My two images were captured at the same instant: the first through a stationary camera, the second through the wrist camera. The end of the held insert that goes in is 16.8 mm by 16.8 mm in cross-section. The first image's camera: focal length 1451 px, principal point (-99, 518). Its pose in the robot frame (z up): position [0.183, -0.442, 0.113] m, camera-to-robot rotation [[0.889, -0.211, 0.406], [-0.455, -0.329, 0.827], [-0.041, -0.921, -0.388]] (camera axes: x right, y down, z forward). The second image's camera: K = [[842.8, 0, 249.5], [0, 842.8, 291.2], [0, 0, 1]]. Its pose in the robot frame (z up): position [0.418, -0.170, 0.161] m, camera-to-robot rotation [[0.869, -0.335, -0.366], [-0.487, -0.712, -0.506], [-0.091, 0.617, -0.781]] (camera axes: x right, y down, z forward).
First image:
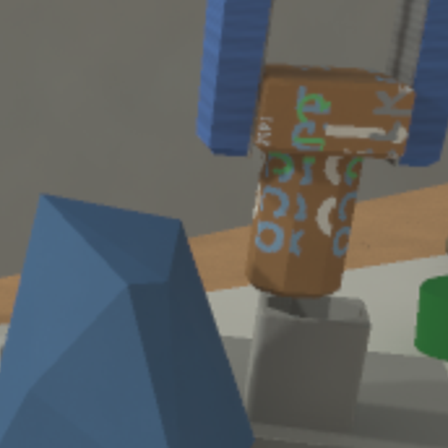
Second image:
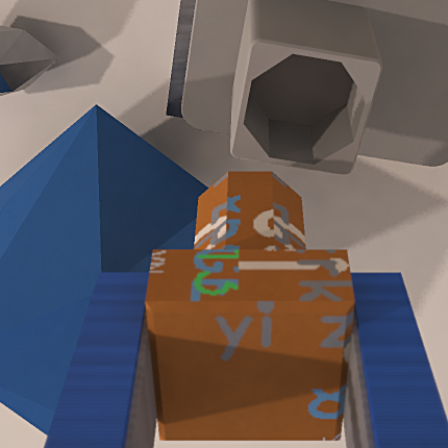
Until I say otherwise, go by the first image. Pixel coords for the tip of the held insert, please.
(290, 287)
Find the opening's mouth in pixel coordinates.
(313, 306)
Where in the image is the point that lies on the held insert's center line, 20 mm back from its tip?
(307, 182)
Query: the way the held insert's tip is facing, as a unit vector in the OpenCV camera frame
[-0.05, 0.91, 0.41]
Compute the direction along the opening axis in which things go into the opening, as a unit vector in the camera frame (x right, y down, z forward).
[-0.05, 0.91, 0.41]
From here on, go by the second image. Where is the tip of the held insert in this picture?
(250, 211)
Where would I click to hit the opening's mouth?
(304, 111)
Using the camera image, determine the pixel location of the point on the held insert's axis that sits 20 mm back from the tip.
(250, 286)
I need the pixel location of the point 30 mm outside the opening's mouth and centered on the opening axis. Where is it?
(315, 215)
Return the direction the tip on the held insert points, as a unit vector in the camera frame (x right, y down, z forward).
[0.00, -0.63, 0.77]
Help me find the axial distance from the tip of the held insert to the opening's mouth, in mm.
7.2
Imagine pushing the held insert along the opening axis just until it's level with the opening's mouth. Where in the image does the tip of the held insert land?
(250, 187)
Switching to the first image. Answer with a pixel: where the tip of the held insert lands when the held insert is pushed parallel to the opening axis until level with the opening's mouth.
(285, 324)
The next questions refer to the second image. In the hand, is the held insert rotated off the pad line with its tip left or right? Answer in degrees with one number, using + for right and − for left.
0
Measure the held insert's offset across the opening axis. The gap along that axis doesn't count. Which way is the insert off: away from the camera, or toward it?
away
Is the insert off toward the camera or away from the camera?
away from the camera
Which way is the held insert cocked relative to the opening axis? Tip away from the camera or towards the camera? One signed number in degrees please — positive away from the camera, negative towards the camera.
0
